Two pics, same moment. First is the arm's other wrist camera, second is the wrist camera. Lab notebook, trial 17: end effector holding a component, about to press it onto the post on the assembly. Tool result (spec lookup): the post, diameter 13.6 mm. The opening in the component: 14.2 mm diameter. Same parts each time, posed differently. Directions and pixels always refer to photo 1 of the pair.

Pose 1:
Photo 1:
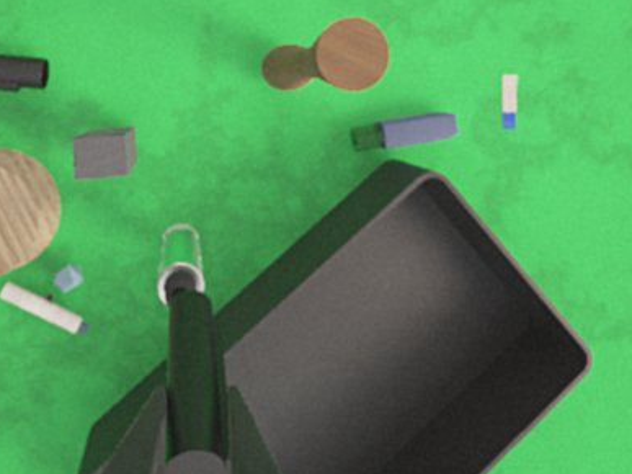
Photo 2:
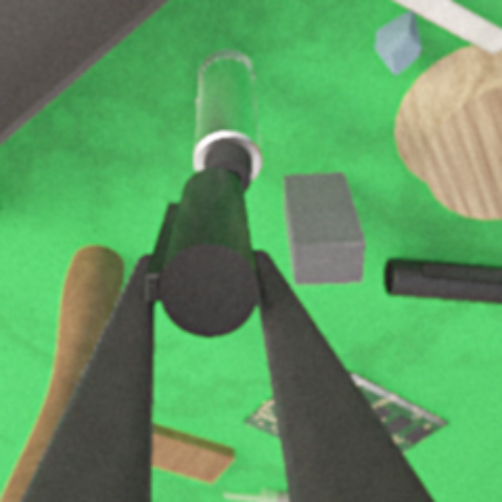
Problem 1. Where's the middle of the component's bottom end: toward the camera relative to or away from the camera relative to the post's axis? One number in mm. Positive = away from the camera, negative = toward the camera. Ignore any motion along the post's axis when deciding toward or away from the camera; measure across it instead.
0
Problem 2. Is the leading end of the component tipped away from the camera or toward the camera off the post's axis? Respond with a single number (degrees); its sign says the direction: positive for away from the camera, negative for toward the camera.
-21.0
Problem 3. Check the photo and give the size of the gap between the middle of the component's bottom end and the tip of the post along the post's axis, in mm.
3 mm

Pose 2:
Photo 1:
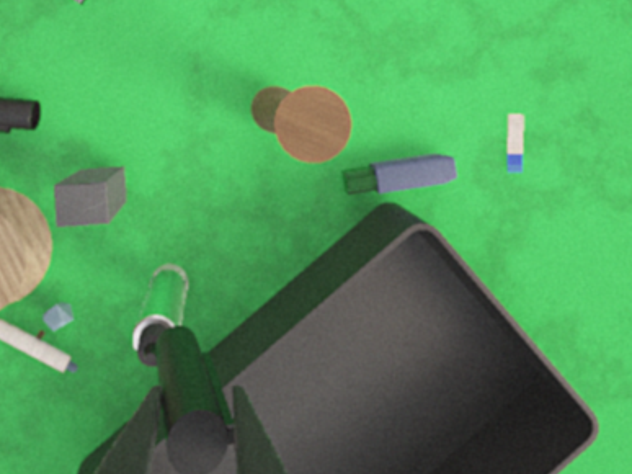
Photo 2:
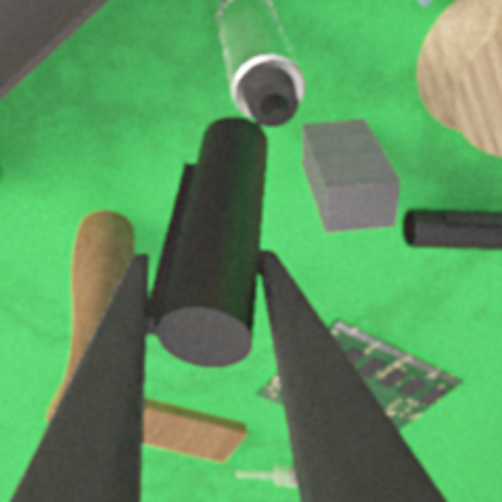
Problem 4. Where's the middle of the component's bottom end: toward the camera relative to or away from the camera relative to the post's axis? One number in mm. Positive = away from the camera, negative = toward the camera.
-7
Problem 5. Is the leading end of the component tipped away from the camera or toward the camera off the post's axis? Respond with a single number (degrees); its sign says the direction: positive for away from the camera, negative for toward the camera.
7.1
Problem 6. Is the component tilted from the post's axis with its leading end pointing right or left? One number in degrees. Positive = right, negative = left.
-9.3
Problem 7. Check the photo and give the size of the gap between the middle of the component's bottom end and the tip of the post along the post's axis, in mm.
2 mm

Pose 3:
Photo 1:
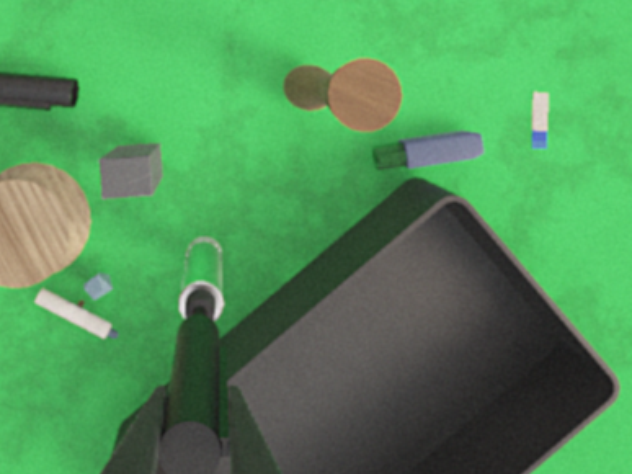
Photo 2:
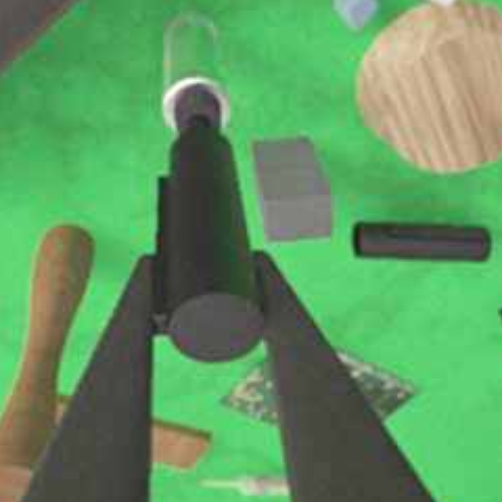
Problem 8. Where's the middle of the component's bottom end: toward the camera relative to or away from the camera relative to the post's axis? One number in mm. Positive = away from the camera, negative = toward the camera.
0
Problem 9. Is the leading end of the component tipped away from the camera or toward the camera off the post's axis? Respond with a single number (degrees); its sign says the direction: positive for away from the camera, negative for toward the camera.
0.0
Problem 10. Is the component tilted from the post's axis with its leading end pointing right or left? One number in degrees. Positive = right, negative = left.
0.0
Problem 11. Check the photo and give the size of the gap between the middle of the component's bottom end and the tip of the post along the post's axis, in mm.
10 mm
